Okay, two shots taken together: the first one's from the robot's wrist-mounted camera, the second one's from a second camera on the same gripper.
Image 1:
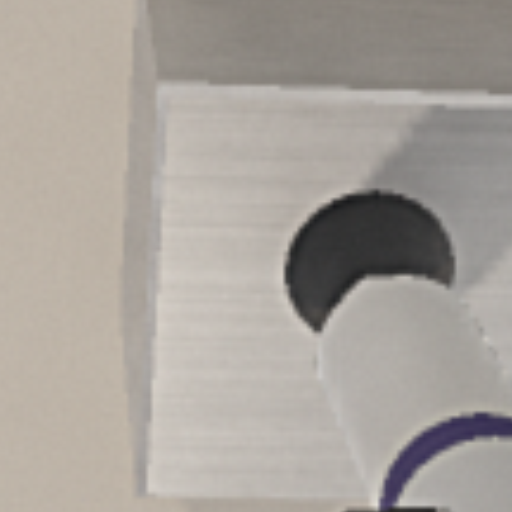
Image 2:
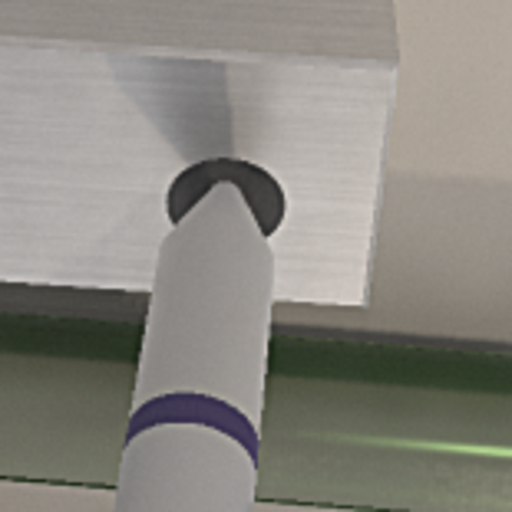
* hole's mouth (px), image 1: (369, 270)
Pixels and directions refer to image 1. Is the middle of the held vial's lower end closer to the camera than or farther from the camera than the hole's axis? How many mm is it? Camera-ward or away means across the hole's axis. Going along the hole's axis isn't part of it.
1.4 mm farther
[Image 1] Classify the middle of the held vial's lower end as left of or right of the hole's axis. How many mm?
0.4 mm left
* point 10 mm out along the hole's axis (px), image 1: (393, 347)
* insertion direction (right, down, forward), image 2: [0.07, -0.50, 0.86]
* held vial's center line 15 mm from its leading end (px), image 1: (428, 412)
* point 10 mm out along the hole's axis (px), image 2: (223, 295)
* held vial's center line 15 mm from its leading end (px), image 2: (206, 334)
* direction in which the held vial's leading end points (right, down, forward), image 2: [0.14, -0.52, 0.85]
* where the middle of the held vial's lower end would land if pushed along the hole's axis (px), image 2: (225, 190)
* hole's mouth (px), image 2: (225, 204)
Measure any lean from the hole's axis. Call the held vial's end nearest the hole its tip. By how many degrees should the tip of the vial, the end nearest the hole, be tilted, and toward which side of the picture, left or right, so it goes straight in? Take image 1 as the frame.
4° to the right
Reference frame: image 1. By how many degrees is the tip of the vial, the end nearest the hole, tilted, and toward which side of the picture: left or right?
4° to the left
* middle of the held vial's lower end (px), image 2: (225, 192)
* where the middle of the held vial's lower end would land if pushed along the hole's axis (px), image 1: (368, 294)
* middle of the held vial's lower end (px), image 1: (369, 296)
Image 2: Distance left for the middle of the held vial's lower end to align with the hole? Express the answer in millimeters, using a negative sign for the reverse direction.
0.0
